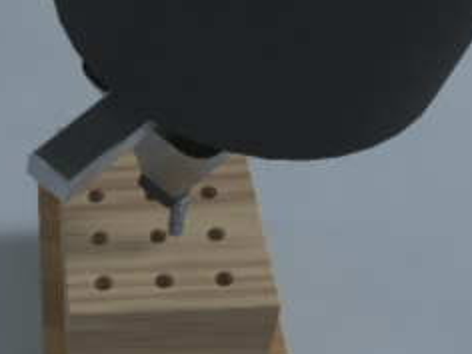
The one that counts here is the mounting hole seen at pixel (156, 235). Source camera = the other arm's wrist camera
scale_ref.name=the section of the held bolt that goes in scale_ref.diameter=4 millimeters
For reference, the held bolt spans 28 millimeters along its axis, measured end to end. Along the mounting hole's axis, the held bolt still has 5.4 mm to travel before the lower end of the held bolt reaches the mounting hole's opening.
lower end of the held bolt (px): (175, 231)
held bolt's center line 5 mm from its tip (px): (177, 217)
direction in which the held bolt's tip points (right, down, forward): [-0.06, 0.69, 0.72]
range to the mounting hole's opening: 26.4 cm
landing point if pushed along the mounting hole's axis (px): (173, 246)
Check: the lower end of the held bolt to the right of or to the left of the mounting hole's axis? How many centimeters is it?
0.4 cm right
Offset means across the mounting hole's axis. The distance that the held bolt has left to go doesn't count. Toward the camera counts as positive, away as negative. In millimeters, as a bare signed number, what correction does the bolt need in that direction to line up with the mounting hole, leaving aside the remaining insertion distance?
-3
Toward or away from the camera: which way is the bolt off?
Toward the camera
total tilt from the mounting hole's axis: 3 deg
